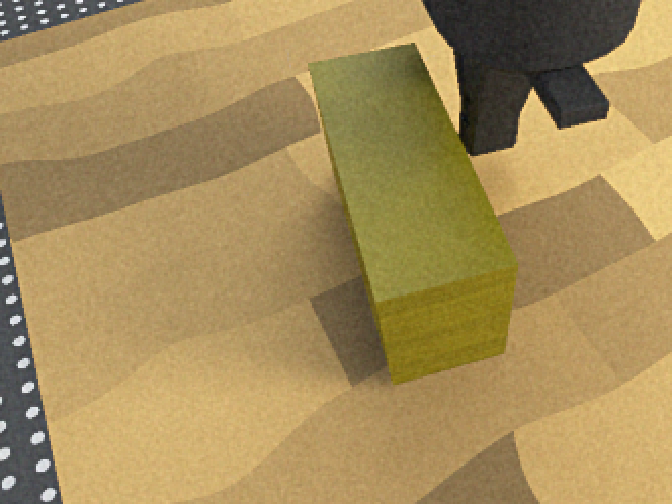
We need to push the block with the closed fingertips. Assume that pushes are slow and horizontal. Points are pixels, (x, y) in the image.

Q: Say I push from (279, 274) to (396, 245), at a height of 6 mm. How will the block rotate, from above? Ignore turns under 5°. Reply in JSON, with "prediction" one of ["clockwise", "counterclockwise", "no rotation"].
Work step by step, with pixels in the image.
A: In the image, it goes mostly right.
The center of mass is at (404, 205). Projected to the push's height, it's at (408, 242).
The push's line passes through the center of mass.
Pushing right, through the center of mass, slides it with almost no turn.
Answer: {"prediction": "no rotation"}
